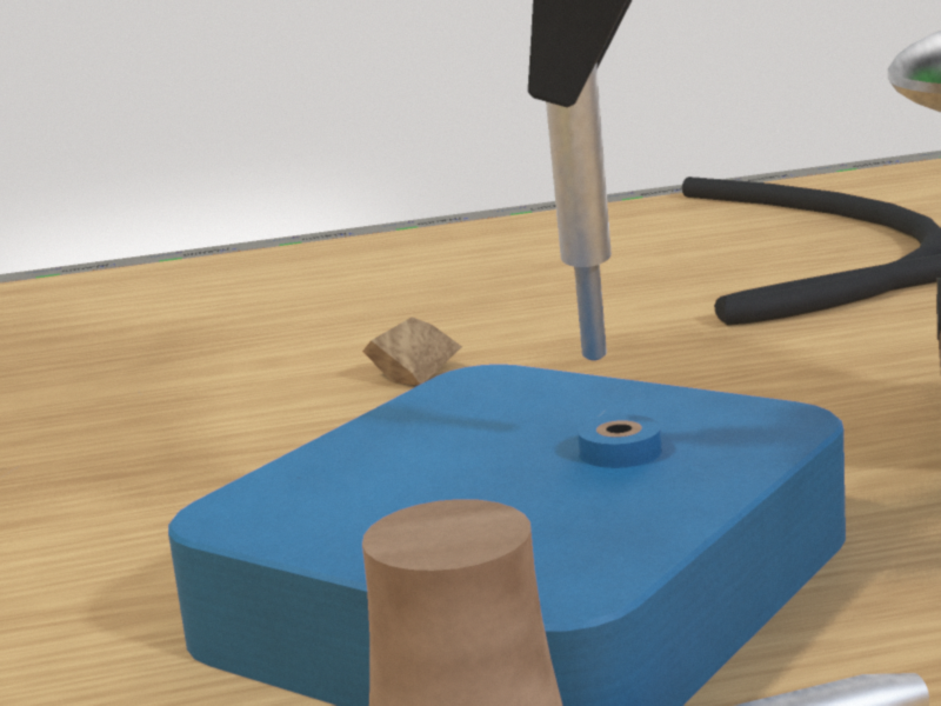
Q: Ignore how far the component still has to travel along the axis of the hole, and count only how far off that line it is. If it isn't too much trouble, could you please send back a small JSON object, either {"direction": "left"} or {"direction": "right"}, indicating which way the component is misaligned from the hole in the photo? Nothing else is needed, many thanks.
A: {"direction": "left"}
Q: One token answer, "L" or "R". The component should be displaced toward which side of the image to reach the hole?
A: R
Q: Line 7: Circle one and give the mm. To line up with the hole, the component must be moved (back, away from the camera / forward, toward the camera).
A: Forward, toward the camera, 3.3 mm
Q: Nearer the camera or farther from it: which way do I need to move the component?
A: Nearer the camera.
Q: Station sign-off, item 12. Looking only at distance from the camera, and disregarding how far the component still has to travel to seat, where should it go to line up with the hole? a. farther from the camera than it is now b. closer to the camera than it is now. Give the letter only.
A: b
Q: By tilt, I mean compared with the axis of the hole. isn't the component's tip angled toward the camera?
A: no
